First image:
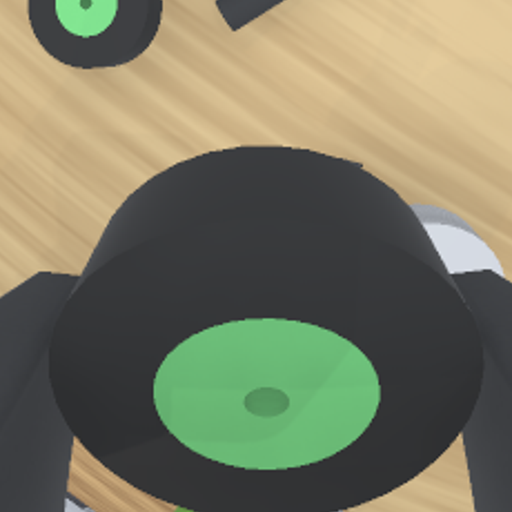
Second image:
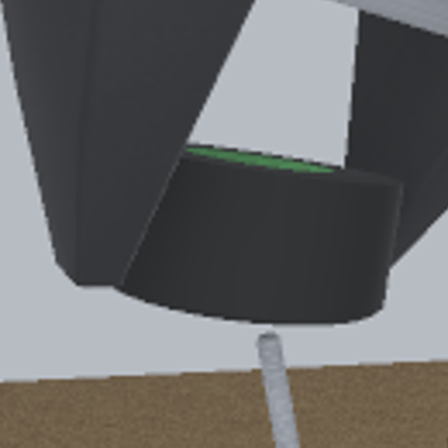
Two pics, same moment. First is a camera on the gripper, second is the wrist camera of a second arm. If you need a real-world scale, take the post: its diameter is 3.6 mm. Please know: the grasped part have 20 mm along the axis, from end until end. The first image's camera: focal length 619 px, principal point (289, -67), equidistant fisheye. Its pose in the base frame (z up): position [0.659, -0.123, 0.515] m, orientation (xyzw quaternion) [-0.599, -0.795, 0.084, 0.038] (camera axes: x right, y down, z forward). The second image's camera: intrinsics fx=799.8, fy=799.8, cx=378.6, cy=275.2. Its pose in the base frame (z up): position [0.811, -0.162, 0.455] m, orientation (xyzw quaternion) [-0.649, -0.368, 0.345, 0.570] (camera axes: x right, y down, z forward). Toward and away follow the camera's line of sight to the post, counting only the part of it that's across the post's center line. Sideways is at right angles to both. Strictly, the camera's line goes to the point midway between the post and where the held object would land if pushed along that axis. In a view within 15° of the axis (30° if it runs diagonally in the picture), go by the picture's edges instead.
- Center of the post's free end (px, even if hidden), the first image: (261, 323)
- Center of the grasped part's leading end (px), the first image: (265, 299)
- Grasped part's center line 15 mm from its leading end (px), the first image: (266, 373)
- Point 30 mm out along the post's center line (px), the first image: (194, 431)
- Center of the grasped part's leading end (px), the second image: (244, 286)
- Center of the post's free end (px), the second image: (267, 335)
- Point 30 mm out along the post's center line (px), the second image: (230, 134)
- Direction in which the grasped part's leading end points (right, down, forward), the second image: [-0.16, 0.97, 0.18]
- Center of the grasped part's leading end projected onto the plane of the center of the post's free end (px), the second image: (252, 328)
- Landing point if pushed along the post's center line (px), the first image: (275, 283)

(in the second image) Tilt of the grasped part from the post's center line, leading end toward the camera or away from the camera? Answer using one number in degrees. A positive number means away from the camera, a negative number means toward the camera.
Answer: 3

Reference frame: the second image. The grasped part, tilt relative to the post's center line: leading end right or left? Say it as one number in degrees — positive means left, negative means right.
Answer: 17

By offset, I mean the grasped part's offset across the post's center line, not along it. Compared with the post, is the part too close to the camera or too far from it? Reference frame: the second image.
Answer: Too far

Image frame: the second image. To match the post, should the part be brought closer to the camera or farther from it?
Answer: Closer

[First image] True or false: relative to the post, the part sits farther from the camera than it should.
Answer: False
